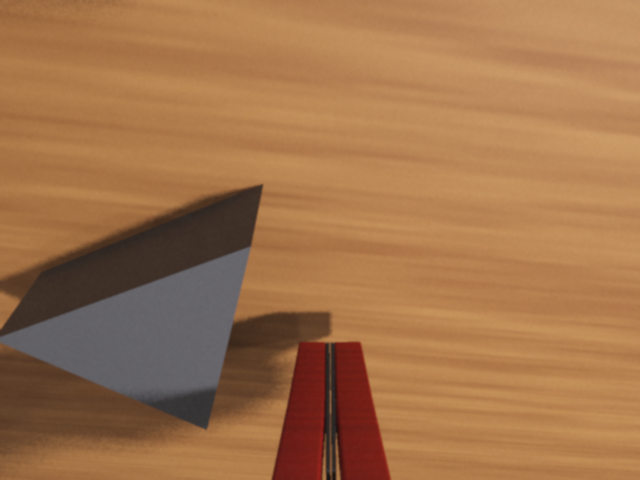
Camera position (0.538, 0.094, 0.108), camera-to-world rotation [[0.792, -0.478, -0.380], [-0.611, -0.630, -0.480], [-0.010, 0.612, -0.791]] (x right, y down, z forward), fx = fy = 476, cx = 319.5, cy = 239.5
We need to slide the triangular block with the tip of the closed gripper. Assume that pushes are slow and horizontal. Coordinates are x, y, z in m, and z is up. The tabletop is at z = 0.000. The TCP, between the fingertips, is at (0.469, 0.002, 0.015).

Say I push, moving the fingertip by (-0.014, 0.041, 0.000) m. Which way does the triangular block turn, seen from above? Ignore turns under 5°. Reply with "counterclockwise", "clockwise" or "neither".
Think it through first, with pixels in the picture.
The push goes from (330, 354) to (198, 296).
In the picture, it goes mostly left.
The center of mass is at (162, 313). Projected to the push's height, it's at (160, 318).
The push's line passes above the center of mass.
Pushing left, above the center of mass, turns it counterclockwise.
Answer: counterclockwise
